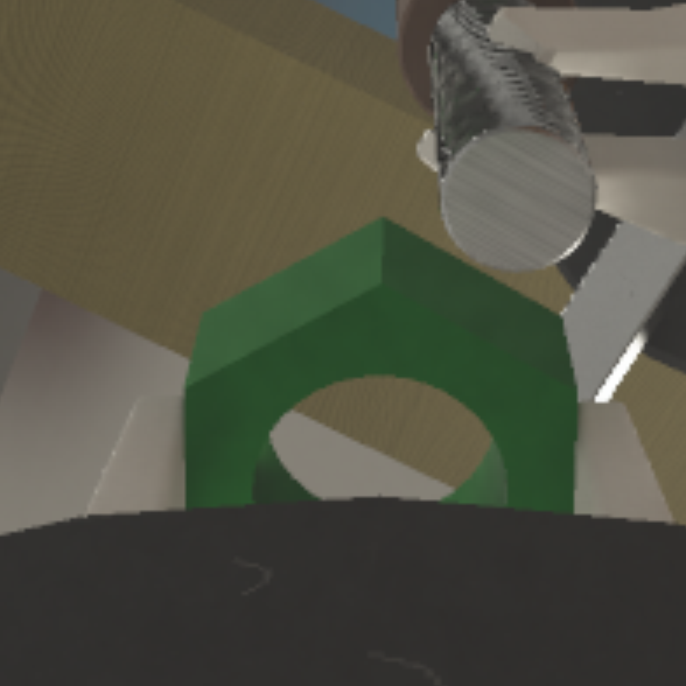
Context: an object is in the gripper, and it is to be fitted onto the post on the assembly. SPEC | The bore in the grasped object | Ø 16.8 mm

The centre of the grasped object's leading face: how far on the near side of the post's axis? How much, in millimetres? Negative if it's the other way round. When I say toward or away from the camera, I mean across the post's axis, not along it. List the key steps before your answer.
Leading end at (381, 408), post at (518, 201)
Gap along the axis ≈ 54.1 mm
Pushed straight on, it lands at (384, 171)
Its miss has a component of 40.9 px to the near side
Scale that way ≈ 9.64 px/mm
Offset = 40.9 / 9.64 = 4.2 mm
=> +4.2
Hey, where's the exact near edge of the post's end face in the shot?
(513, 131)
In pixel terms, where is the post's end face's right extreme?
(591, 194)
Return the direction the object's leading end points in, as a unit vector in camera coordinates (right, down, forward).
[0.00, -0.26, 0.97]
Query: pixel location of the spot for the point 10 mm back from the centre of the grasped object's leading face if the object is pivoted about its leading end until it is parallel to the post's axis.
(380, 472)
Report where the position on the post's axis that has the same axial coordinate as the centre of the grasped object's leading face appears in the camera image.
(562, 447)
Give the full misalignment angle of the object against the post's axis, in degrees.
1
